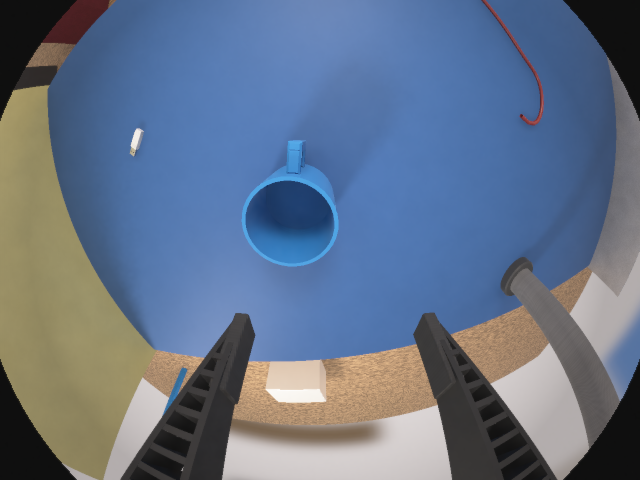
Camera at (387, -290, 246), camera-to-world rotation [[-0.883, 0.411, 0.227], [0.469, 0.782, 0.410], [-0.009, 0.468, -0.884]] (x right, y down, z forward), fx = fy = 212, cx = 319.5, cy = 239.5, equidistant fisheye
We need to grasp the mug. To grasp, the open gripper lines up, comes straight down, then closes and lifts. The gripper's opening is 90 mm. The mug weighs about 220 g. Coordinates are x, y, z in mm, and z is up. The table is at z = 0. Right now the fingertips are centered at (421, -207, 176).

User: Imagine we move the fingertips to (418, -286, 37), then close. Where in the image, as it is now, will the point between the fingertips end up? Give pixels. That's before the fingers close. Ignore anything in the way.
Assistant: (296, 155)

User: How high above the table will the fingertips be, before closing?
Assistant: 37 mm

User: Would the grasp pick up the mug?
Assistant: Yes.
